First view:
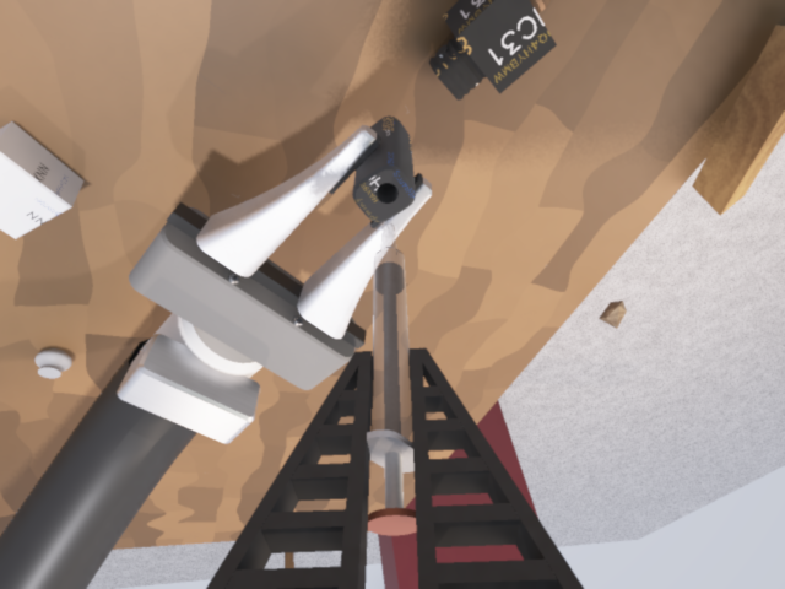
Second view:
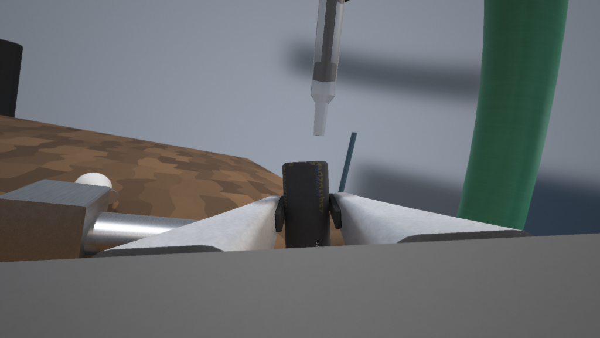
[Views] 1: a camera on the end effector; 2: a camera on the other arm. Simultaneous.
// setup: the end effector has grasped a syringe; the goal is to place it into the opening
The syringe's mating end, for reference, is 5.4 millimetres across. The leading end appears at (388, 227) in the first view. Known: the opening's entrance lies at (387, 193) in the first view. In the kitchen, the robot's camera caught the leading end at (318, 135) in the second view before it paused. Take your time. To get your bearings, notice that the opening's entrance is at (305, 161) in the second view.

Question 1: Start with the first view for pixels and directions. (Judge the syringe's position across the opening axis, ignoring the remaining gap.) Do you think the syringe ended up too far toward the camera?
No
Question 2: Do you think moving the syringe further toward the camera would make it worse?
No
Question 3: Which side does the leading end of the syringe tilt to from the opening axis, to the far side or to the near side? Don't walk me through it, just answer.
Near side
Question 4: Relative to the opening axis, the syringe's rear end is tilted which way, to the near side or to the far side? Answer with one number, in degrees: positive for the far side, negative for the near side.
10
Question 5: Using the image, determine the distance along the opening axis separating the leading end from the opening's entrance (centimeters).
1.07 cm
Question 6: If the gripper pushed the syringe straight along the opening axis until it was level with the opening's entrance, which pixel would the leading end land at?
(388, 213)
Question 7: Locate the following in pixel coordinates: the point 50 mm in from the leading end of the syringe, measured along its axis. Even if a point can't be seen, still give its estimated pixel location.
(390, 343)
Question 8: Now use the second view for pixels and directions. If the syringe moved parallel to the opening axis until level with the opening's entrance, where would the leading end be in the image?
(319, 161)
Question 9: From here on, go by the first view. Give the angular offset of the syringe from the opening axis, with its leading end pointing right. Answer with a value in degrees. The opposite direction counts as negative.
-1
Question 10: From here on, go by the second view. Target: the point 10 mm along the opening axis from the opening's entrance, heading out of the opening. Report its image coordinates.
(305, 138)
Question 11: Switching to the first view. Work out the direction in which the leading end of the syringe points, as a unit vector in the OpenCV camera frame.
[-0.02, -0.72, 0.69]
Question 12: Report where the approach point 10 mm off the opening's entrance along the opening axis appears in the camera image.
(386, 206)
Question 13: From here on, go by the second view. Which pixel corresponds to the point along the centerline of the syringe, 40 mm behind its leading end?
(328, 32)
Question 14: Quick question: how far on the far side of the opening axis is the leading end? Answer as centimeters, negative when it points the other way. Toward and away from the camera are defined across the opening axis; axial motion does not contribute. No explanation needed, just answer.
-0.52
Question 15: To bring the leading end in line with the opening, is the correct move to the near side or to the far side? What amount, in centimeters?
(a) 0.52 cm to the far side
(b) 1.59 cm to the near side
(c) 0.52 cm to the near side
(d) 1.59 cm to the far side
a
